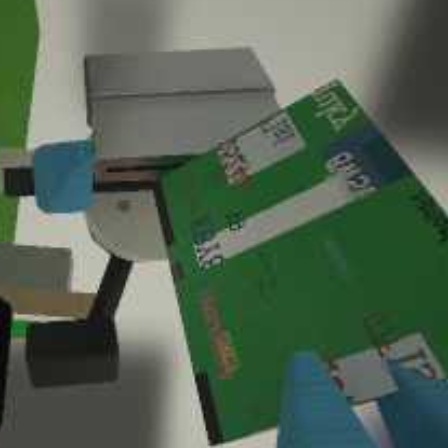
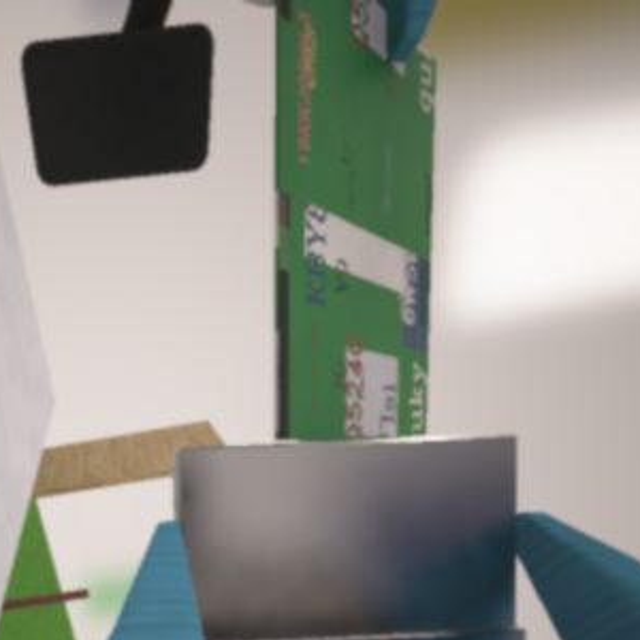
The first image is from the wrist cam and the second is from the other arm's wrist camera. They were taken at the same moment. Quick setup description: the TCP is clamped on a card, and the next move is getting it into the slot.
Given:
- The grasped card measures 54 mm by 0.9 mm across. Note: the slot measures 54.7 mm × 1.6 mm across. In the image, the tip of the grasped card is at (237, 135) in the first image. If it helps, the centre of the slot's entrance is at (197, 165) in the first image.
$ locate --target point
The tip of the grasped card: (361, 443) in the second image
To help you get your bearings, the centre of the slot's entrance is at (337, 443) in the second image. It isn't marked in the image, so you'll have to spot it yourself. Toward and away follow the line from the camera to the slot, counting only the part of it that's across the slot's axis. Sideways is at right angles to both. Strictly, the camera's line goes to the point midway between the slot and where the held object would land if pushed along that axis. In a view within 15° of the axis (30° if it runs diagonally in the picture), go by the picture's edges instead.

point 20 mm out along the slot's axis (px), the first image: (210, 206)
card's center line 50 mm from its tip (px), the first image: (292, 258)
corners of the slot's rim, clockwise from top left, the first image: (108, 167), (287, 158), (285, 163), (108, 172)
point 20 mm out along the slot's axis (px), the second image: (335, 334)
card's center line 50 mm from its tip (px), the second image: (365, 191)
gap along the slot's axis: 0 mm
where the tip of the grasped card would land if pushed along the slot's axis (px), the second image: (361, 445)
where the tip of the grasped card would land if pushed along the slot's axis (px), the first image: (236, 135)

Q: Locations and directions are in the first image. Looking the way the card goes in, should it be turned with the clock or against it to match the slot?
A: With it

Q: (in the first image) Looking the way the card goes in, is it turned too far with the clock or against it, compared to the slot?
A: Against it

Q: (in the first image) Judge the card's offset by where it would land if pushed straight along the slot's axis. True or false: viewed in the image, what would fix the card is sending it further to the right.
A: False

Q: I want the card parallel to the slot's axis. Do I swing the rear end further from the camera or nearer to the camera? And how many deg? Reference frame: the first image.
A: nearer, 1 degree

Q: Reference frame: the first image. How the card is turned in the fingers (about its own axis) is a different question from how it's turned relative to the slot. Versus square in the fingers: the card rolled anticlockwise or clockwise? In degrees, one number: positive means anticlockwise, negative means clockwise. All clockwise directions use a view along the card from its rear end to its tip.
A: +31

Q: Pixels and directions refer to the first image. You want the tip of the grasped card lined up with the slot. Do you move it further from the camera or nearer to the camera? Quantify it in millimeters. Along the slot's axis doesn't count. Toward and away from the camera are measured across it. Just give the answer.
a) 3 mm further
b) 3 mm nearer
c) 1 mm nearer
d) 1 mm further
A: a

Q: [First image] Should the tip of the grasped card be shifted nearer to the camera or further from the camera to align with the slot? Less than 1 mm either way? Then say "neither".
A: further

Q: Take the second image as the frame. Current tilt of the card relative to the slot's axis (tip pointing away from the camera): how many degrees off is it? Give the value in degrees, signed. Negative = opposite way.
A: 0
